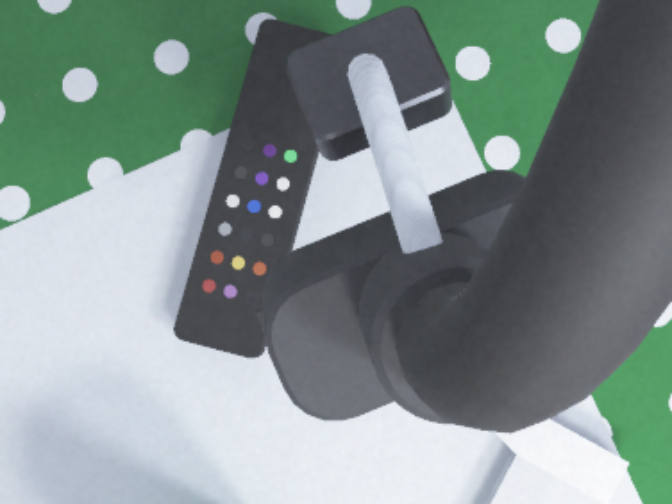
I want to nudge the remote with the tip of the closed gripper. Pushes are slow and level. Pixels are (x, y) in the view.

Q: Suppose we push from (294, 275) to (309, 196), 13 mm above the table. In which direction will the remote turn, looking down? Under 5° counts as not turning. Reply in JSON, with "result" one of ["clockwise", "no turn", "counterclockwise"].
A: {"result": "no turn"}
